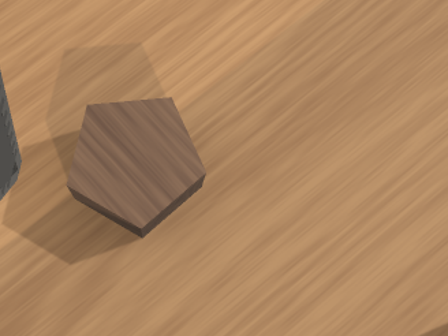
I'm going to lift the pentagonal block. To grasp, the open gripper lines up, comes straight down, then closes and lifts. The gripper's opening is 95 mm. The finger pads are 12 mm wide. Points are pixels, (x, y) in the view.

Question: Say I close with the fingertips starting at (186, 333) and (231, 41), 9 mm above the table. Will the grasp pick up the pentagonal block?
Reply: No.
